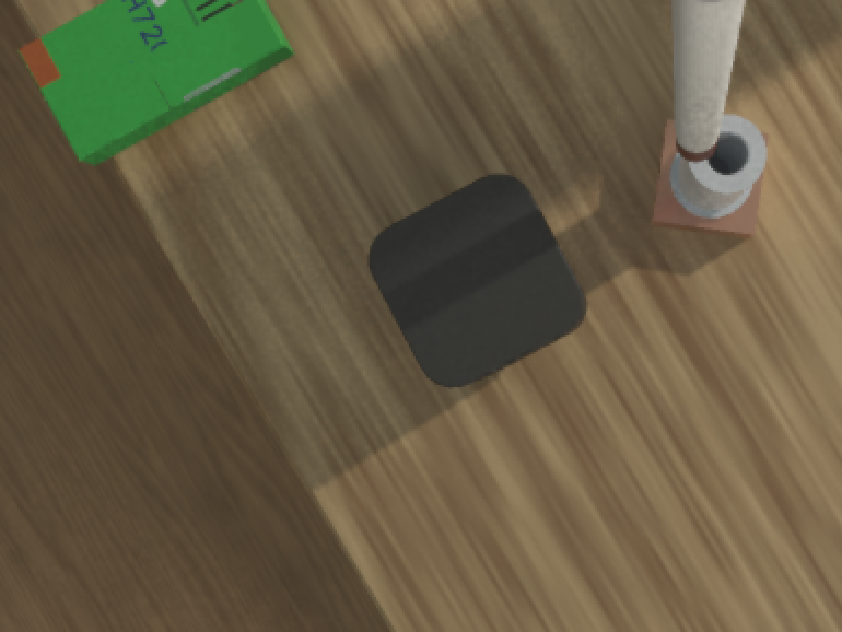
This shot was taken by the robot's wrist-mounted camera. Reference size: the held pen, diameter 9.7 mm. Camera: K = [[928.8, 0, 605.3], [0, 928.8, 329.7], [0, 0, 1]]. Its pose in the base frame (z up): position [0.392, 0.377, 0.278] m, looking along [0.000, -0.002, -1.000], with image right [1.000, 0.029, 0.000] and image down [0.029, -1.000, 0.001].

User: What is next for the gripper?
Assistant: Tilt the held pen's rear end 5° right, pivoting on its lower end. Shift the held pen 8.8 mm right. Then push it straight in.

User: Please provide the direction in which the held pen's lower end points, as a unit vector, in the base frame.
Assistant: [0.08, 0.00, -1.00]

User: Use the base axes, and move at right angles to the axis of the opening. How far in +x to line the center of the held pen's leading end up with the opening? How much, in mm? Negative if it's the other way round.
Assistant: 8.8

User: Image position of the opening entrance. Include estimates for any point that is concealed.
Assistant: (727, 153)

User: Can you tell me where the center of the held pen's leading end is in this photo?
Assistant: (696, 142)

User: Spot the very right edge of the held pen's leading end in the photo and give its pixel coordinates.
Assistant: (712, 142)

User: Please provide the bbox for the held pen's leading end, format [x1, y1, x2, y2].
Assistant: [679, 126, 712, 159]

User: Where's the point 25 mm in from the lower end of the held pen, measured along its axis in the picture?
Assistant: (698, 118)

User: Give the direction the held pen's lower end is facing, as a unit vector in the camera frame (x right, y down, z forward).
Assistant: [0.08, 0.01, 1.00]

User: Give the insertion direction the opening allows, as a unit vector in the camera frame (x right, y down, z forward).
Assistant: [0.00, 0.00, 1.00]

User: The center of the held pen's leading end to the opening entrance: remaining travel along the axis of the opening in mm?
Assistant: Hard to tell when looking along the axis: probably 3 to 28 mm. A look from the side would settle it.

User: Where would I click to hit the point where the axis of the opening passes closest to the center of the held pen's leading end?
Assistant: (733, 144)

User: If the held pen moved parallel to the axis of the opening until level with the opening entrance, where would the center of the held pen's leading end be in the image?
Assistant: (691, 152)
